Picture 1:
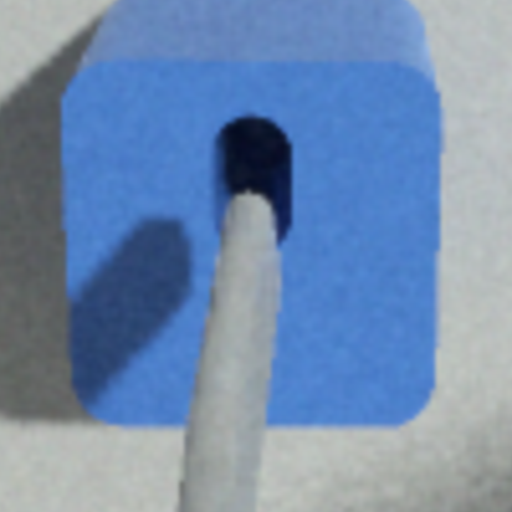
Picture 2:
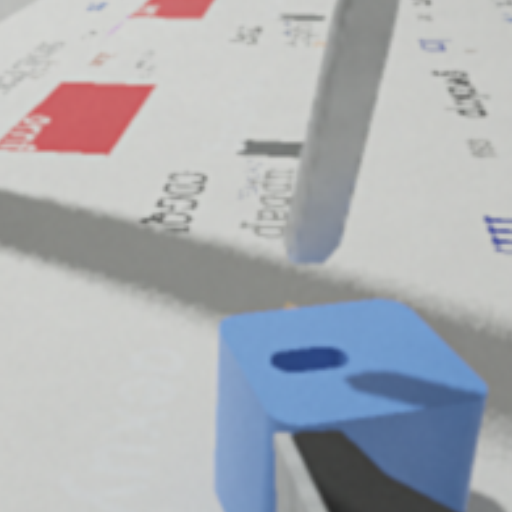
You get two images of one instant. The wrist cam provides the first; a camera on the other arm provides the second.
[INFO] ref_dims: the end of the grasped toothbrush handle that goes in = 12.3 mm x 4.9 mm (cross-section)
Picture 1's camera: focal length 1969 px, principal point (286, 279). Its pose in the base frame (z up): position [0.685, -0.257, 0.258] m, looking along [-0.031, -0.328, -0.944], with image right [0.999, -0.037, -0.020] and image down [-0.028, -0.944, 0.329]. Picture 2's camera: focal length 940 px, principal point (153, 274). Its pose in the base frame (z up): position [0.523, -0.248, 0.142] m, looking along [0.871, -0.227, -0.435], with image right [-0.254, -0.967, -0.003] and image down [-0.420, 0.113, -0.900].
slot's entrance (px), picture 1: (252, 185)
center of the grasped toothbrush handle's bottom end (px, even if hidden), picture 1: (255, 230)
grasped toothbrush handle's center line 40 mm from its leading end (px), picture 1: (226, 435)
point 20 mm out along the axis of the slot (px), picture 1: (245, 240)
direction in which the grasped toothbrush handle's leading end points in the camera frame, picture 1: [0.05, -0.46, 0.89]
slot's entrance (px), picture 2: (309, 359)
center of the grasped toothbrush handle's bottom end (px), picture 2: (307, 260)
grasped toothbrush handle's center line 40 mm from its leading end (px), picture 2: (355, 56)
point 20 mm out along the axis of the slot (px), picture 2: (316, 270)
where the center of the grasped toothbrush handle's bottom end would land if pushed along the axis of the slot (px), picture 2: (300, 357)
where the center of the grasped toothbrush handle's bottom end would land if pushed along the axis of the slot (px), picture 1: (262, 172)

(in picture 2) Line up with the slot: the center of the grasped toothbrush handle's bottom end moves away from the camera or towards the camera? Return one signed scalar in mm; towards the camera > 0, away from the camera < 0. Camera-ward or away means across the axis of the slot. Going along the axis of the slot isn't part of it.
0.4

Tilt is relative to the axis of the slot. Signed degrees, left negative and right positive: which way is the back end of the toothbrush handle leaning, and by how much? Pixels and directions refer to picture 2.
+8°

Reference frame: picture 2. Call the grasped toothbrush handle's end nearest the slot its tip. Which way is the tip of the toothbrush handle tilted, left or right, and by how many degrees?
Left, 8 degrees

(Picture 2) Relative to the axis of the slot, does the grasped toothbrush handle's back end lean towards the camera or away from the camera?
away

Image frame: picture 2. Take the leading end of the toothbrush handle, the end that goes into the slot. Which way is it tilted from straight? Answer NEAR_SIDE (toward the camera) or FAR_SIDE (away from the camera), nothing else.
NEAR_SIDE

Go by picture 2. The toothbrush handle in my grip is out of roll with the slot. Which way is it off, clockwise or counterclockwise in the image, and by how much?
Counterclockwise, by 6°.

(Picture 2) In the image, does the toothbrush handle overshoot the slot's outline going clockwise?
No.

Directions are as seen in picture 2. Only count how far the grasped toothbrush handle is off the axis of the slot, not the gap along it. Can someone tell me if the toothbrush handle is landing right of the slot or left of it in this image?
It's landing left of it.

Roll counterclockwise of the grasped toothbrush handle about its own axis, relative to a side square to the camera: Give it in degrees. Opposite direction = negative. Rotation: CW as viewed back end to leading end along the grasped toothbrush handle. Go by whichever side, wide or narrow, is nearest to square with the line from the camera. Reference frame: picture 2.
32

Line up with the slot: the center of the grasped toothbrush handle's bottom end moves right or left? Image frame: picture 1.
left
